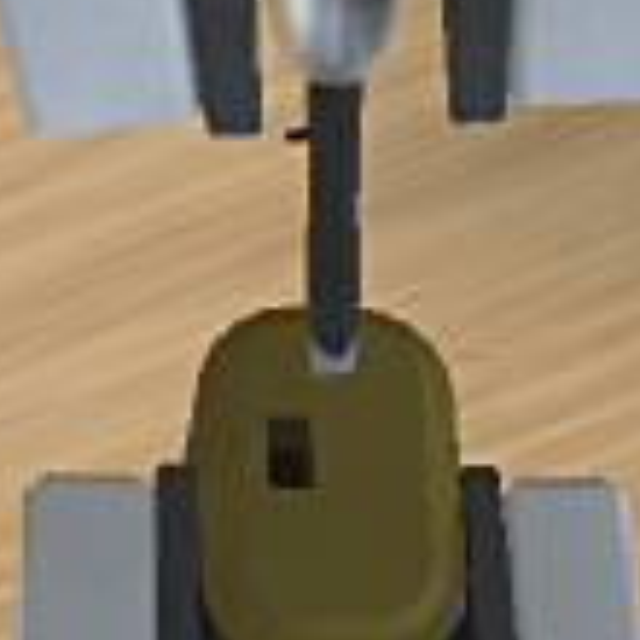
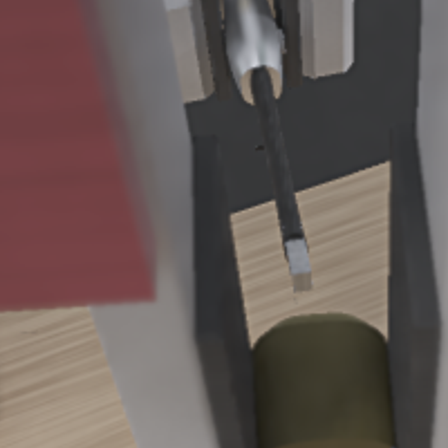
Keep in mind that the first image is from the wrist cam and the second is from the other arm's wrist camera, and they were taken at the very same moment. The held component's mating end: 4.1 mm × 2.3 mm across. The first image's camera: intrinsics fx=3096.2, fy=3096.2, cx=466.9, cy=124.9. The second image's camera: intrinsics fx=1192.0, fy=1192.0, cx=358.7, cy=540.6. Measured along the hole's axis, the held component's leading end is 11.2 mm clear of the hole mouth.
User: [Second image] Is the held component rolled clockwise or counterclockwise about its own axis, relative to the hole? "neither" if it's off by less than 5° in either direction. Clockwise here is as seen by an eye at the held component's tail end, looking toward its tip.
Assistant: neither
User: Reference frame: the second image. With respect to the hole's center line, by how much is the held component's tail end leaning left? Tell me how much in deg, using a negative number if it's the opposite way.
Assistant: 7
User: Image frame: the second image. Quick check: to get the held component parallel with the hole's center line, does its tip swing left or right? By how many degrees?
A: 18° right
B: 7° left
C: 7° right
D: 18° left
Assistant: B
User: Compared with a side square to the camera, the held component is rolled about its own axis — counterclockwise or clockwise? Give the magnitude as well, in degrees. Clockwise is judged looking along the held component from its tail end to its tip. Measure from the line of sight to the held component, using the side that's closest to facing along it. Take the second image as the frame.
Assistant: Unclear from this view: probably between 7° clockwise and 23° counterclockwise. I'd look again from closer, or from another side.
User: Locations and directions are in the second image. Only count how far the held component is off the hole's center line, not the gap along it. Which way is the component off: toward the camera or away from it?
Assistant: Away from the camera, 1.1 mm.
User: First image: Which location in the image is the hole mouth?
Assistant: [290, 450]
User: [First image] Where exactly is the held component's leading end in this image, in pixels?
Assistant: [332, 340]
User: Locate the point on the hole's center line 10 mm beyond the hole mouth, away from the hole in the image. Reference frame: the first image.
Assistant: [311, 368]
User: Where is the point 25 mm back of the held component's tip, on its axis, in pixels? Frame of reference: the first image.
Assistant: [334, 82]
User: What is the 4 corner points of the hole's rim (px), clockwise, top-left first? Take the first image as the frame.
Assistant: [265, 414], [311, 415], [314, 487], [268, 487]
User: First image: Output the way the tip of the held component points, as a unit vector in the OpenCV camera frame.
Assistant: [-0.04, 0.53, 0.84]
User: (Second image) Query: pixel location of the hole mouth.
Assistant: [298, 361]
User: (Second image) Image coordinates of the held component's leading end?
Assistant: [302, 282]
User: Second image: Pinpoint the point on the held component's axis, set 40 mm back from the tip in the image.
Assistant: [248, 26]
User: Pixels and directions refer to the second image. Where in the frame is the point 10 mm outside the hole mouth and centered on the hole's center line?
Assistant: [294, 286]
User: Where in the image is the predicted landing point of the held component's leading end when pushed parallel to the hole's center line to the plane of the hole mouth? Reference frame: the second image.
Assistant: [308, 365]
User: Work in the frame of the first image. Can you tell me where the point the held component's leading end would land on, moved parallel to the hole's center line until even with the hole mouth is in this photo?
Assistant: [308, 433]
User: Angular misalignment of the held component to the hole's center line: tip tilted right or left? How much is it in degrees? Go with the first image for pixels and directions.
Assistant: Right, 7°
